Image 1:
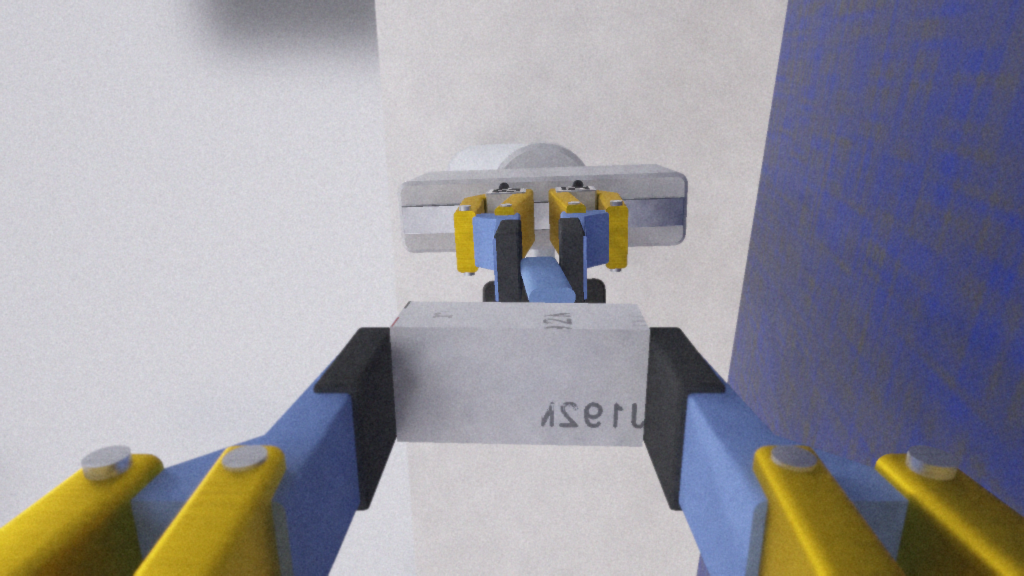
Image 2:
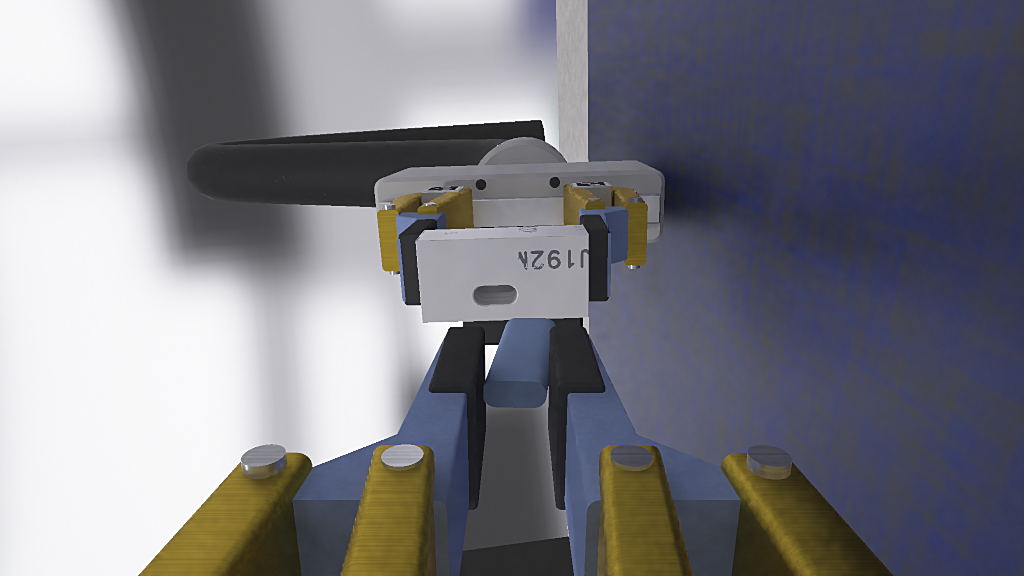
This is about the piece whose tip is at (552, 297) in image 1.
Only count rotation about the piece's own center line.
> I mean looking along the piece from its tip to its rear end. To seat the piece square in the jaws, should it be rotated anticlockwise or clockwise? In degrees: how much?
anticlockwise, 2°
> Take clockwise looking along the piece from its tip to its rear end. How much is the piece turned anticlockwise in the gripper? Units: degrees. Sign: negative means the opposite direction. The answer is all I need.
-2
